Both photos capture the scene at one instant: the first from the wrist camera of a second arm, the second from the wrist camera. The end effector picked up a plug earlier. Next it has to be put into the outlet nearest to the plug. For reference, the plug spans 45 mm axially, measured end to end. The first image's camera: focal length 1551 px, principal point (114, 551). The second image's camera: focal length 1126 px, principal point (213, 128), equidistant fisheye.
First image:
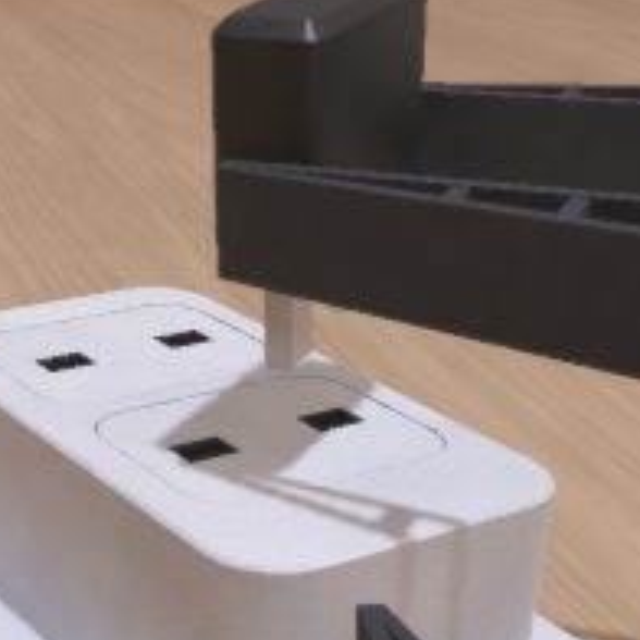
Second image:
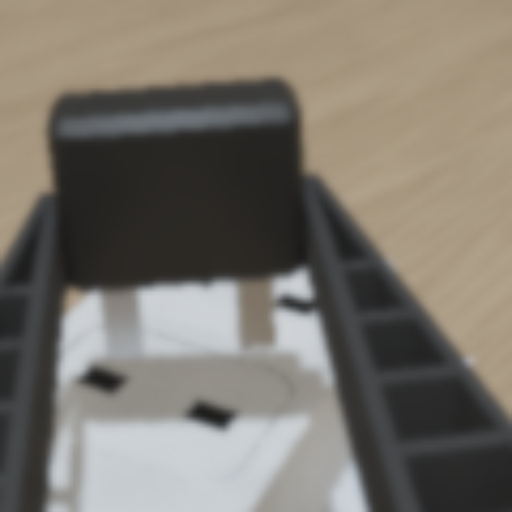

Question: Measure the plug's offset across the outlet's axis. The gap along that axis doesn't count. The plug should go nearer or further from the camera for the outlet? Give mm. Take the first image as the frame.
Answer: Nearer, 4.2 mm.
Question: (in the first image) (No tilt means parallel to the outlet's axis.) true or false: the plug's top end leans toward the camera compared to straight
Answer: true
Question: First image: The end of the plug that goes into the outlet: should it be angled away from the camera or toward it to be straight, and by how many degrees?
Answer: Toward the camera, 2.8°
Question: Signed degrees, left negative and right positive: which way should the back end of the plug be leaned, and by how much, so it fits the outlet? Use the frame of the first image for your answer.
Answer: +3.5°
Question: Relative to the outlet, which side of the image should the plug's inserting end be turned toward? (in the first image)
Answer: Left
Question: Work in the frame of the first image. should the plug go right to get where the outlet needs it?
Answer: no
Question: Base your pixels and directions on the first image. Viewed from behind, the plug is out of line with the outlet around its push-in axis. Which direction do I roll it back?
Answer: Clockwise
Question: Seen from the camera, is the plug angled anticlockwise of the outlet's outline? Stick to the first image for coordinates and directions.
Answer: Yes
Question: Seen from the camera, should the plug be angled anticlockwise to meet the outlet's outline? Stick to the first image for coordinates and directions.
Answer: No
